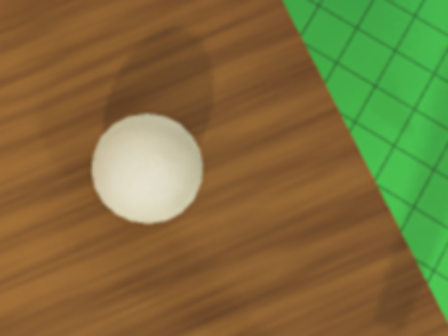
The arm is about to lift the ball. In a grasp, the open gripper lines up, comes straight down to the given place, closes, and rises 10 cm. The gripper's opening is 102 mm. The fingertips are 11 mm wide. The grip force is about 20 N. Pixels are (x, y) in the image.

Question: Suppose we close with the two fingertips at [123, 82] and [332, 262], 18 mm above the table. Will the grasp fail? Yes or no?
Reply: Yes
